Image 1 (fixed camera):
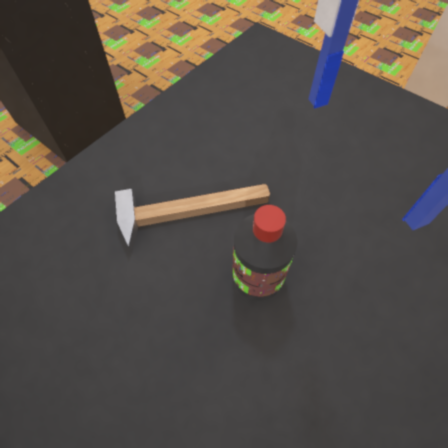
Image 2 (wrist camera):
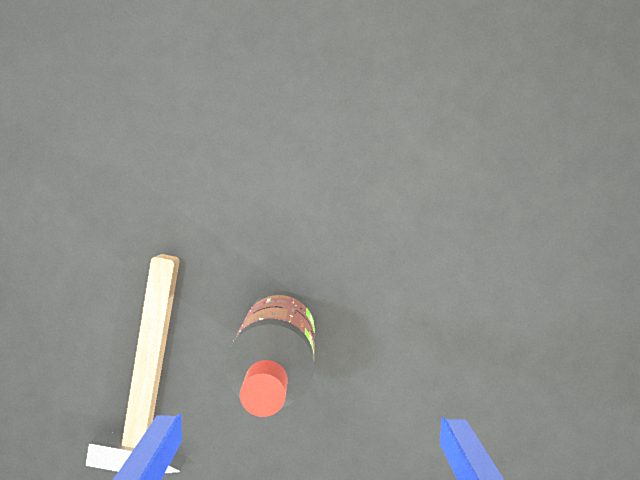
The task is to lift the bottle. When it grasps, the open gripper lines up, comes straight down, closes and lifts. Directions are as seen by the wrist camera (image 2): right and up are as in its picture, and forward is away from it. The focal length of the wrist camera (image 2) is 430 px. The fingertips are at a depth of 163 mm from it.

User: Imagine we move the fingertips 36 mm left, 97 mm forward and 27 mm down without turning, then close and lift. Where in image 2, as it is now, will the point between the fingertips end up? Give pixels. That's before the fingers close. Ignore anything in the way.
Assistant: (255, 402)

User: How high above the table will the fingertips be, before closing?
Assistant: 139 mm

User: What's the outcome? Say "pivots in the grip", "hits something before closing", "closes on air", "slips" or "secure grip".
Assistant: closes on air

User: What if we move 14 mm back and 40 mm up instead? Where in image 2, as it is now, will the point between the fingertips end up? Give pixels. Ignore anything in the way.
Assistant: (310, 332)

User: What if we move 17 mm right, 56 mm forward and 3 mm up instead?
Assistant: (346, 374)

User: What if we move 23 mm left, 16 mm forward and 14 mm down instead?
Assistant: (257, 445)

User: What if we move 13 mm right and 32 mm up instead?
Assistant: (345, 345)

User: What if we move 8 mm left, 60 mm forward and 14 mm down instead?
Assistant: (298, 404)

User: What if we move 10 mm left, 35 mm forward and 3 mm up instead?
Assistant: (292, 387)

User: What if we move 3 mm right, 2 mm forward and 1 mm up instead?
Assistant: (318, 424)

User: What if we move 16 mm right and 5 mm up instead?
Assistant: (352, 416)
